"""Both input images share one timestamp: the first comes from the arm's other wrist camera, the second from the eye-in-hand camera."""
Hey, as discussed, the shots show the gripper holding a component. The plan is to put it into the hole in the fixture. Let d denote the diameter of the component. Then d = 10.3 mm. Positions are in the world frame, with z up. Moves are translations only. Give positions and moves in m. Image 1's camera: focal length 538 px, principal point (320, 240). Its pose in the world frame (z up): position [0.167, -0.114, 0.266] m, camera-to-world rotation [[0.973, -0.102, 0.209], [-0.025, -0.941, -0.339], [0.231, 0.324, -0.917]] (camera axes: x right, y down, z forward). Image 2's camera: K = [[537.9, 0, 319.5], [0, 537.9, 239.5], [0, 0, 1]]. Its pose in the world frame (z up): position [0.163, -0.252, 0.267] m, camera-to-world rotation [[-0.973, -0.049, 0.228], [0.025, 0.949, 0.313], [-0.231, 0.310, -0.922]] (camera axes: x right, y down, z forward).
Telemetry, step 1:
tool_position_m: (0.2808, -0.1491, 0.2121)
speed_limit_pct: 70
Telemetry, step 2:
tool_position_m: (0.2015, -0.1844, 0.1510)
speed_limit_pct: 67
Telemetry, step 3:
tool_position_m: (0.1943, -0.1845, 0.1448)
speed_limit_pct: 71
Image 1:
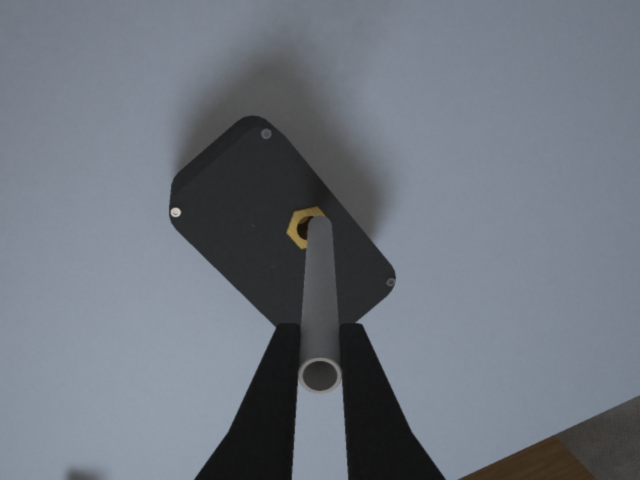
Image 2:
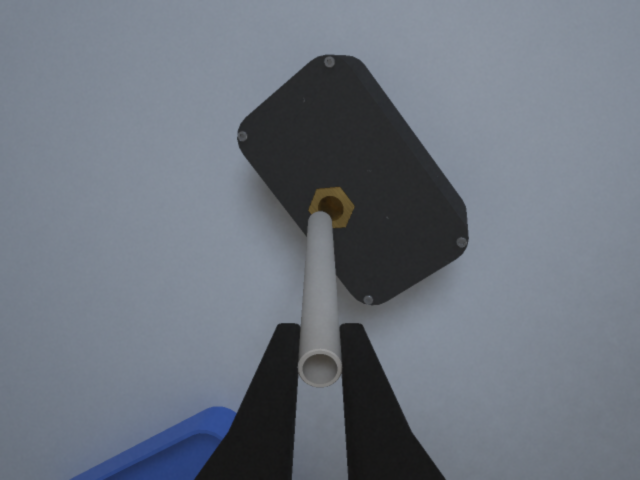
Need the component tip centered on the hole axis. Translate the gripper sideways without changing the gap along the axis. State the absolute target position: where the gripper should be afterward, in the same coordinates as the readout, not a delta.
(0.1918, -0.1882, 0.1448)
